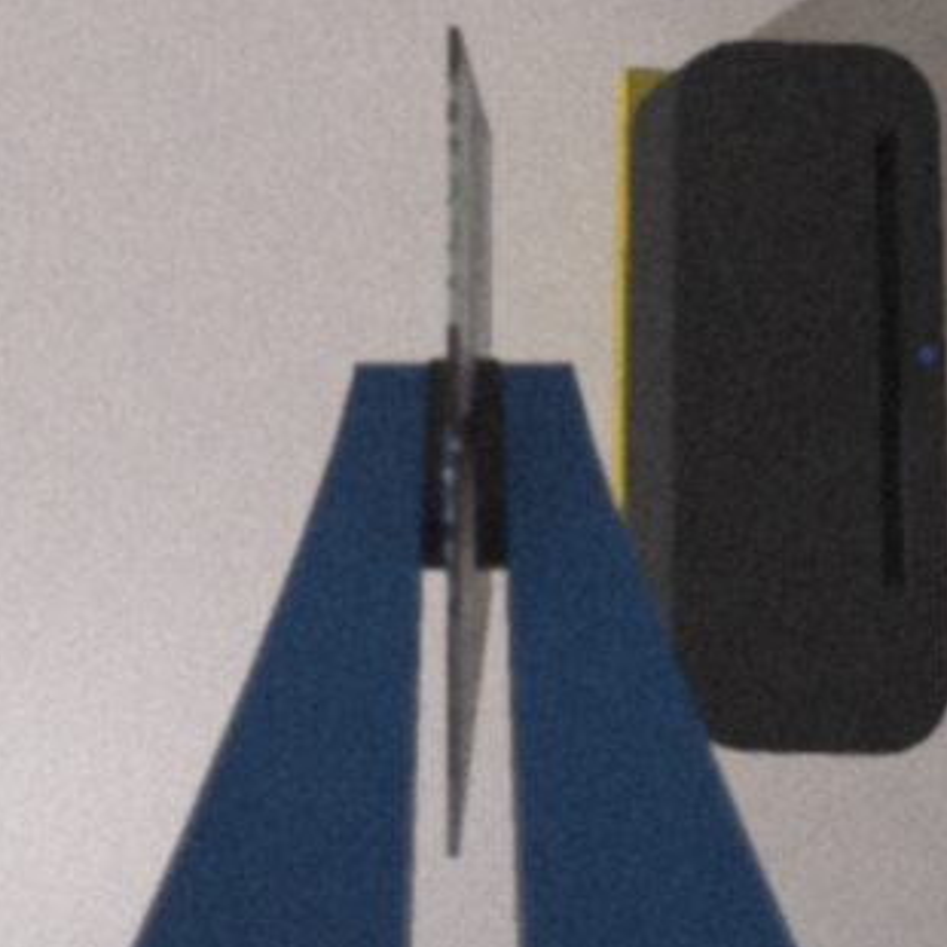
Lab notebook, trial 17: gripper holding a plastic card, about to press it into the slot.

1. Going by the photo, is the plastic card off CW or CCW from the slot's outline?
It's off 2° CCW.
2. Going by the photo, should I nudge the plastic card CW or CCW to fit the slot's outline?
Nudge it 2° CW.
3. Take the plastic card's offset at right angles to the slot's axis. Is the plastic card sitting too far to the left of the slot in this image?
Yes
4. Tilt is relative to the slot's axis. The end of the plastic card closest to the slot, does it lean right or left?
It leans right.
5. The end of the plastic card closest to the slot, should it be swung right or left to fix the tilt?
It should be swung left.
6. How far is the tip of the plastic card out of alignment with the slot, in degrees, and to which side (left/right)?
4 degrees, right
